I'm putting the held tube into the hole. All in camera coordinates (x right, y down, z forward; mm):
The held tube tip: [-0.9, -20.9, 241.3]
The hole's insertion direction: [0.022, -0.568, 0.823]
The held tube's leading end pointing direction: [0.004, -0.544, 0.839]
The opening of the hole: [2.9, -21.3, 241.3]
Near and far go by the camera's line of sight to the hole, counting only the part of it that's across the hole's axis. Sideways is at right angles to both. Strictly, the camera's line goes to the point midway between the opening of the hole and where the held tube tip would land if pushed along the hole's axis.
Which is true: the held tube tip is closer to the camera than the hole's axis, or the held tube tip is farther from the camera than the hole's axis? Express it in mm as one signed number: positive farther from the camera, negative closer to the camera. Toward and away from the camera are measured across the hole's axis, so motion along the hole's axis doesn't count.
0.4
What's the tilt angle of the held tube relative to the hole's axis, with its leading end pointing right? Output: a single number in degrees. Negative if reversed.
-1
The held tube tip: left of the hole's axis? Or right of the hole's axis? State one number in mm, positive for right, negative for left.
-3.8
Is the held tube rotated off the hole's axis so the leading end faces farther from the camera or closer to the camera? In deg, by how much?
Farther, 2 degrees
